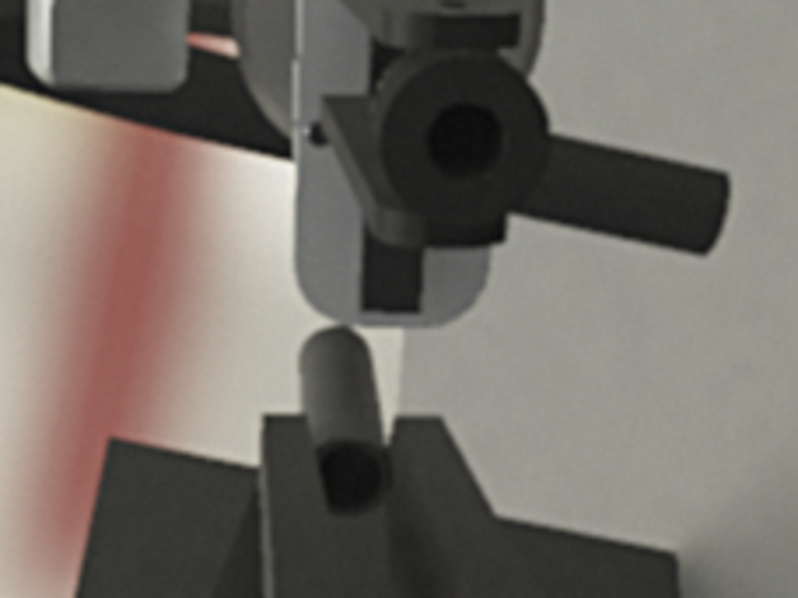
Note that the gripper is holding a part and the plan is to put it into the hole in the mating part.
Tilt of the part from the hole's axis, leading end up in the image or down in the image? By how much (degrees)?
5° up
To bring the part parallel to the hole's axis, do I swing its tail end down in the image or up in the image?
up
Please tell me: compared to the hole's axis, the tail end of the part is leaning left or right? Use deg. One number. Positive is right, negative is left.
1
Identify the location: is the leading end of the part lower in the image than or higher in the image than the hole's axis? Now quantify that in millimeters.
21 mm lower
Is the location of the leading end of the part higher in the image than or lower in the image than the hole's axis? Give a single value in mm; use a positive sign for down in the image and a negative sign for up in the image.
21
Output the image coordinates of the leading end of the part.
(335, 360)
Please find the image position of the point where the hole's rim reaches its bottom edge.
(464, 180)
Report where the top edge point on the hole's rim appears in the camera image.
(467, 103)
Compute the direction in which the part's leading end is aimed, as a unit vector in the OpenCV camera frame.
[0.01, -0.37, 0.93]
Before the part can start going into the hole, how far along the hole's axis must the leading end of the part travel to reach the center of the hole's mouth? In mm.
Unclear from nearly end-on: probably 0 to 19 mm. A side view would settle it.
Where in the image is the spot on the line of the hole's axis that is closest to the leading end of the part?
(475, 160)
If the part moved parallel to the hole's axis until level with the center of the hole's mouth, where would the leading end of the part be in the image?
(334, 331)
